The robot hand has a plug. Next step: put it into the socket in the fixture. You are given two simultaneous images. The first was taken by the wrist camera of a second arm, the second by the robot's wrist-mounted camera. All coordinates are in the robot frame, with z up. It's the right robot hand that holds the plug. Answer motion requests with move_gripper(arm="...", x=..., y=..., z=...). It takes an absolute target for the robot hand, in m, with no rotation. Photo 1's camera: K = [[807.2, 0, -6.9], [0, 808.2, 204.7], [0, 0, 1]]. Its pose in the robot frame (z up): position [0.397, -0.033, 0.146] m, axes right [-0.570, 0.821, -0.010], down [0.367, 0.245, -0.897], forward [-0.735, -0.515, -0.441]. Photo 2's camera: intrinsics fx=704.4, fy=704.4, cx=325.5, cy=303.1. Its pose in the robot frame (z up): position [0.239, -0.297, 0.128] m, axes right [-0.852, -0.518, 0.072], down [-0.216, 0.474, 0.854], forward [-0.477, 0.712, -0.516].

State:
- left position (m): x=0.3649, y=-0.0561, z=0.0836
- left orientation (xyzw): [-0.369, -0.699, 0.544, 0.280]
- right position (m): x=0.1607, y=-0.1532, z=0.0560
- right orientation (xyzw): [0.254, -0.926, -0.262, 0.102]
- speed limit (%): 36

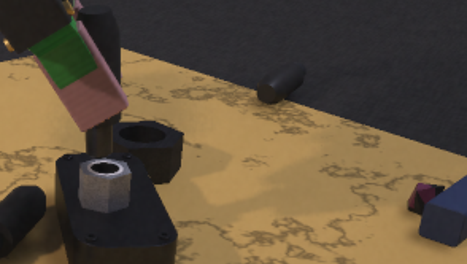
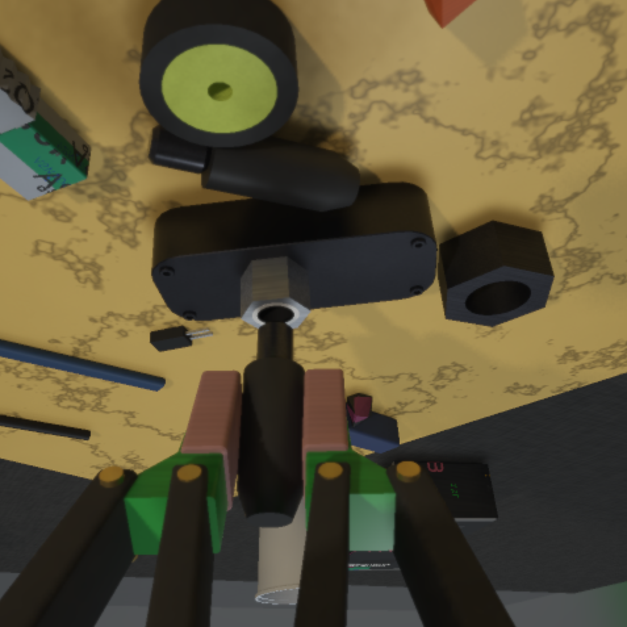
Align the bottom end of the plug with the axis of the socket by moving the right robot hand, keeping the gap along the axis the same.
move_gripper(arm="right", x=0.1595, y=-0.1513, z=0.0560)
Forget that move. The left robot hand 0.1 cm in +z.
move_gripper(arm="left", x=0.3649, y=-0.0561, z=0.0846)
